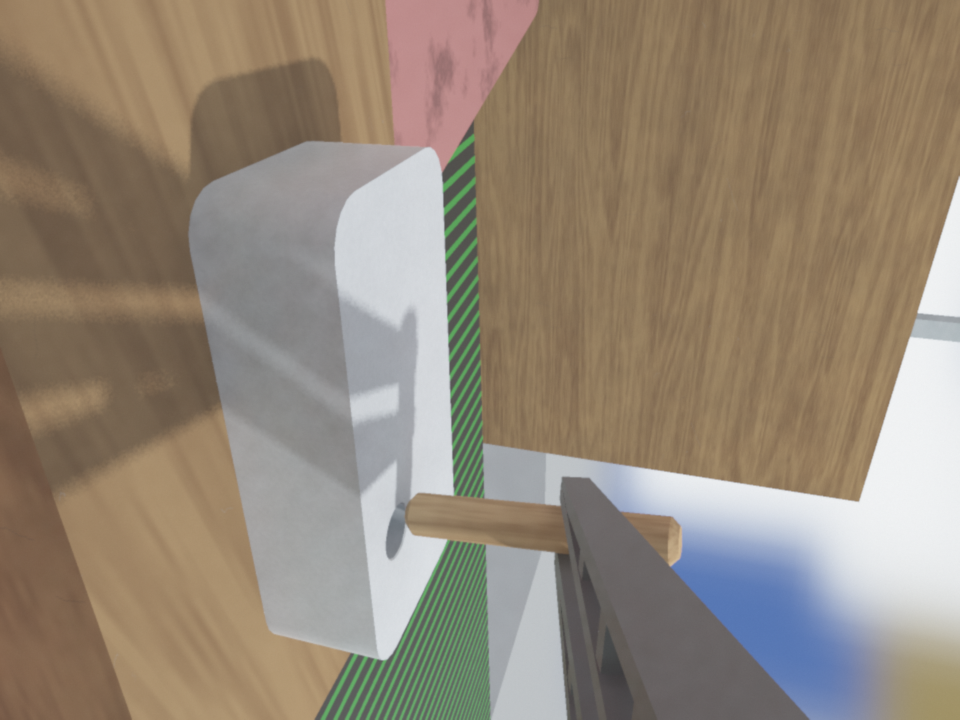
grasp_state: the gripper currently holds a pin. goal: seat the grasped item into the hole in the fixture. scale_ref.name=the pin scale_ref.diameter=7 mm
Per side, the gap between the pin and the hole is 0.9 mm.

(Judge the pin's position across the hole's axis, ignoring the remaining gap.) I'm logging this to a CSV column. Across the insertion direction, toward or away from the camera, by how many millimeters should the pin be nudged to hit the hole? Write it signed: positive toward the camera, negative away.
1
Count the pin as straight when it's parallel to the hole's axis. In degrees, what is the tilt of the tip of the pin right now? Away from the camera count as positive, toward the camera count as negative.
+8.3°
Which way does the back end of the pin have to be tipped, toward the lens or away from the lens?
Away from the lens
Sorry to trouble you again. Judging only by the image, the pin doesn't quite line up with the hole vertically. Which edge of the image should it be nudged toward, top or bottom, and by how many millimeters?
Bottom, 3 mm
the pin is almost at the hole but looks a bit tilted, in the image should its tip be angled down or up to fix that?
its tip should be angled up.
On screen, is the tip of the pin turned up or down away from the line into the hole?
down
